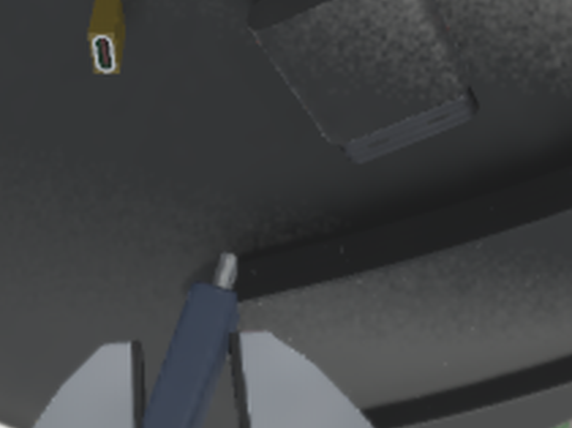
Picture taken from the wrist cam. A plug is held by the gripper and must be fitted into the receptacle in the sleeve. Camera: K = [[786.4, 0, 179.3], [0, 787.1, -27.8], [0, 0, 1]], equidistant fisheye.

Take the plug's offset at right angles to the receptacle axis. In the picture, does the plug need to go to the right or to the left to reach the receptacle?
It needs to go to the left.
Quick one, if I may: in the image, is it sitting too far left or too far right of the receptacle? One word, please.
right
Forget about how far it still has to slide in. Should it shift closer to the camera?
Yes
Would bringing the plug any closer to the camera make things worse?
No
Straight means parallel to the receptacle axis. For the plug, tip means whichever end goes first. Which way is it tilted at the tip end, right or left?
right
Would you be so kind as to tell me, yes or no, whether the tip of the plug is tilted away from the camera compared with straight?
No
